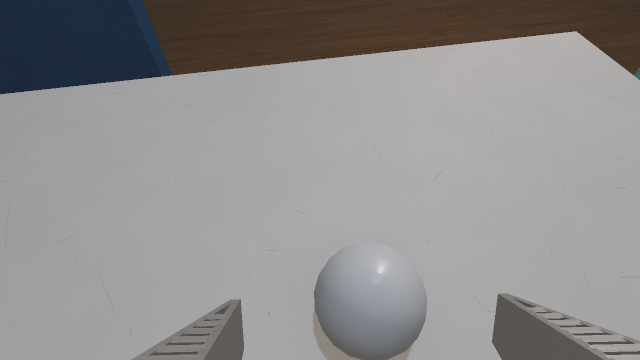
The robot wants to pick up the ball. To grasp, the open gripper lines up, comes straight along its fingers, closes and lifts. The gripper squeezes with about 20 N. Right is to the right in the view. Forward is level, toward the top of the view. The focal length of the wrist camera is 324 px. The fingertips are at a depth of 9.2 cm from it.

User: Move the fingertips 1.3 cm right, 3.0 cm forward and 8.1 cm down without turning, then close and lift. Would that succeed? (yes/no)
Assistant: yes
